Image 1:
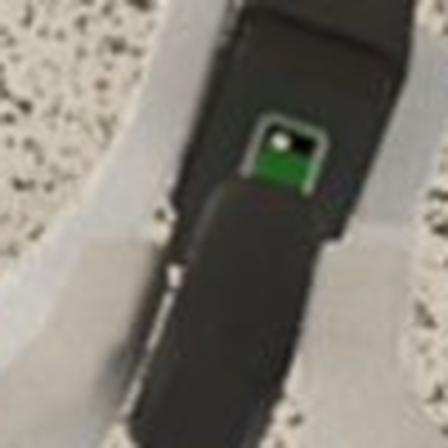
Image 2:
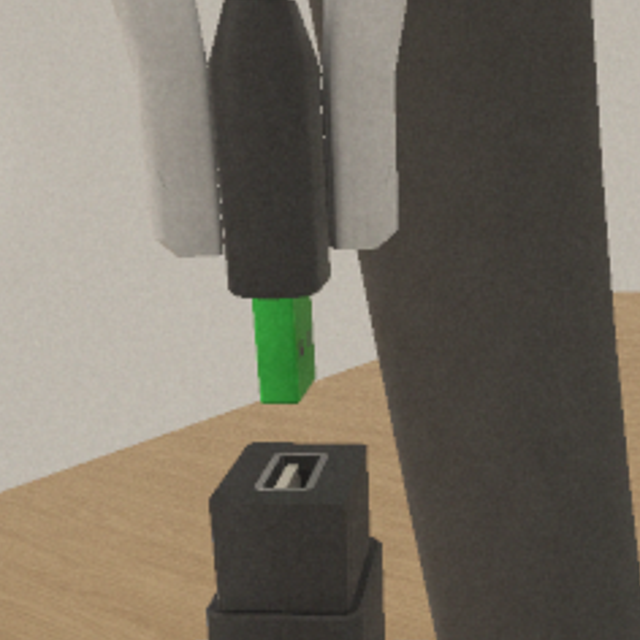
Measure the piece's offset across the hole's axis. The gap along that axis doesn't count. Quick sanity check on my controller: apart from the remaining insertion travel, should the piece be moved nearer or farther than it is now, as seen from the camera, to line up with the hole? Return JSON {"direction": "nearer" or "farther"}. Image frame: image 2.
{"direction": "nearer"}

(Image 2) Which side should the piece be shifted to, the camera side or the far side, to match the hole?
The camera side, 1.9 mm.
